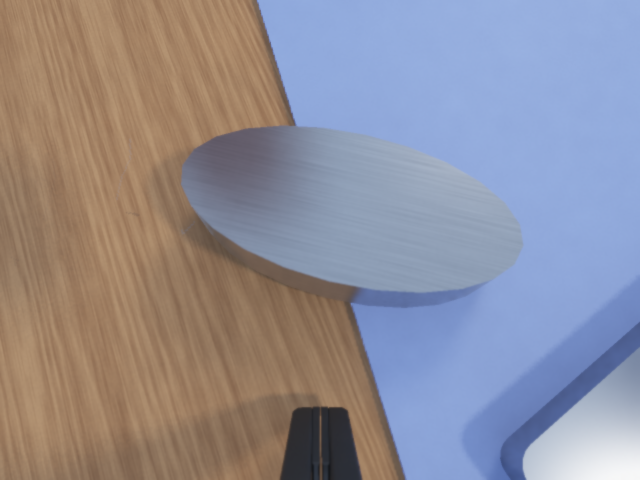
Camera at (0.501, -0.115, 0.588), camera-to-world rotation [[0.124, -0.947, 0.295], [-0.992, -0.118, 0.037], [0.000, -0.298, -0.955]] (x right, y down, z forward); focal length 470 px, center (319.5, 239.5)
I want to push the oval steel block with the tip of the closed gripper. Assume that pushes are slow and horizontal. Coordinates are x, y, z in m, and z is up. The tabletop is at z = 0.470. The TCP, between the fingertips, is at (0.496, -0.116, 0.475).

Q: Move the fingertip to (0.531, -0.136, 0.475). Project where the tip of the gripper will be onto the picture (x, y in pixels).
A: (418, 271)

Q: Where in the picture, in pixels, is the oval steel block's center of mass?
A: (345, 219)

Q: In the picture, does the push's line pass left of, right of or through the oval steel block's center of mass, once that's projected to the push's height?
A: Right of it

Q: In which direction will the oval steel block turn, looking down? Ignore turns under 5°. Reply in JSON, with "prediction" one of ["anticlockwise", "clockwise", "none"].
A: {"prediction": "anticlockwise"}

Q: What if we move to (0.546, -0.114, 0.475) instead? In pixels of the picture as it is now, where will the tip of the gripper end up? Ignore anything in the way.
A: (337, 207)
